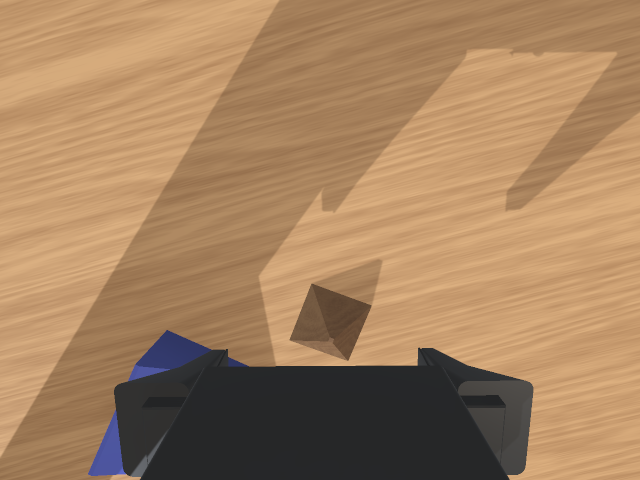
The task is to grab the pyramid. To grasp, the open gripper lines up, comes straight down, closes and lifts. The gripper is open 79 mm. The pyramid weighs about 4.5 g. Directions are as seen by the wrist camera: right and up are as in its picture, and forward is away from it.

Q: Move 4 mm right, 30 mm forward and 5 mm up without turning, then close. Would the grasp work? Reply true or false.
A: false

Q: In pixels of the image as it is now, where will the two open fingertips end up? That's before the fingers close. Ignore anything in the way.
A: (250, 330) and (411, 329)
